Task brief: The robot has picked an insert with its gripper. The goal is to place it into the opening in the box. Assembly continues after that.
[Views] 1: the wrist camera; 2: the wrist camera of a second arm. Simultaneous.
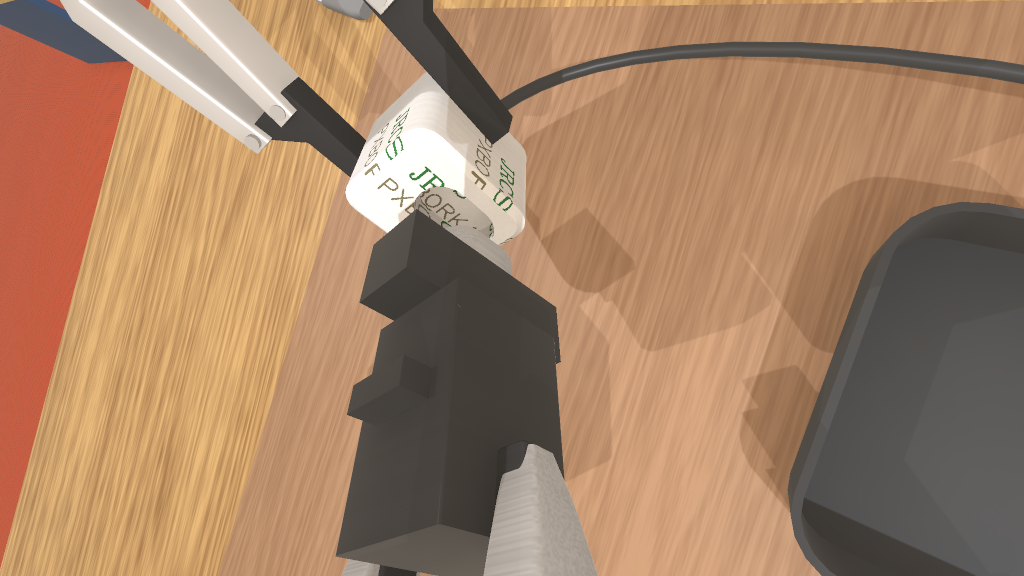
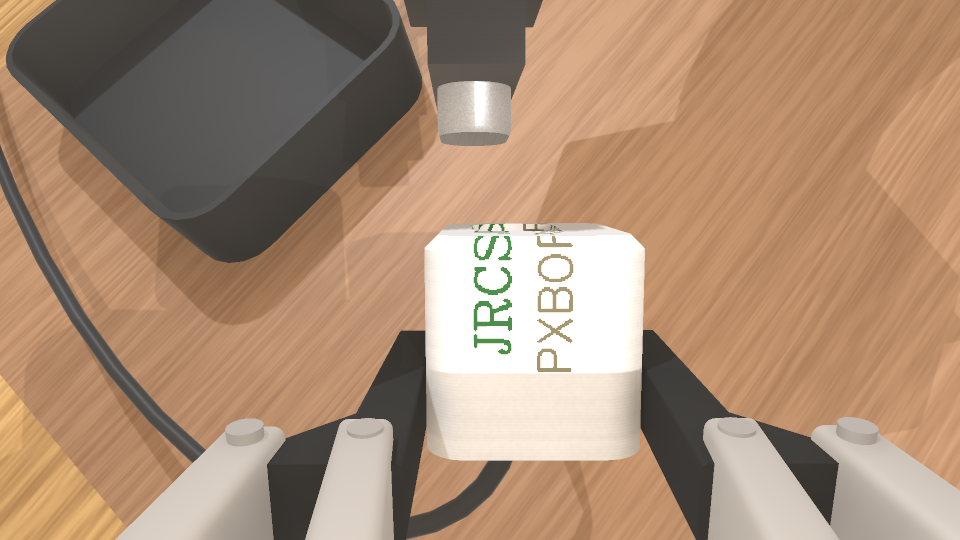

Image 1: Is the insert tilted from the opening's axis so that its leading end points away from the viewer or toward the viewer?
Toward
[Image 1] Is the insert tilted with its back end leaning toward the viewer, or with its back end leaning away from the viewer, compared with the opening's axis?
Away
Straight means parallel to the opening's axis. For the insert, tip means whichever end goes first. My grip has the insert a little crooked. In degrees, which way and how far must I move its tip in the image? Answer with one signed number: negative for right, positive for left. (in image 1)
-3°
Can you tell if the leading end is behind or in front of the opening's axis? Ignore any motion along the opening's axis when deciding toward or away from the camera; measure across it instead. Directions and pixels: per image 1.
In front
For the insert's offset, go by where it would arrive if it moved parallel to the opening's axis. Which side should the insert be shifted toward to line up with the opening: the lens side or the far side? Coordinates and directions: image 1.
the far side
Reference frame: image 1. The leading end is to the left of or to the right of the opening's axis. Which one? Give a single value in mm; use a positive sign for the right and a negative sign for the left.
+6
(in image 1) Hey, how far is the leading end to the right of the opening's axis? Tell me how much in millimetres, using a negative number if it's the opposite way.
+6
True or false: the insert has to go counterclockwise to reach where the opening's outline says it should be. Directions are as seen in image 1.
False.
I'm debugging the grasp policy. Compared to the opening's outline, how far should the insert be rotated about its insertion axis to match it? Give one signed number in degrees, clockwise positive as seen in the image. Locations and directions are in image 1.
2°
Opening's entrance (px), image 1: (454, 220)
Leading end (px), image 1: (473, 252)
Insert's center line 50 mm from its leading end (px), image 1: (462, 440)
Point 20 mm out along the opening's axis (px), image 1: (446, 270)
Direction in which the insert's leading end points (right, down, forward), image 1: [-0.01, -0.76, 0.65]
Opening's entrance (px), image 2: (513, 227)
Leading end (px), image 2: (474, 139)
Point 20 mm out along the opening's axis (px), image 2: (513, 122)
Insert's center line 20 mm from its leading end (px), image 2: (473, 34)
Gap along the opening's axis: 17 mm
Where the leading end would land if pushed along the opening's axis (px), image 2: (474, 226)
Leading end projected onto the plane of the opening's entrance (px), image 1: (478, 211)
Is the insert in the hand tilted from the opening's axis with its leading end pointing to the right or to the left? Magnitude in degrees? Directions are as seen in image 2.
0 degrees
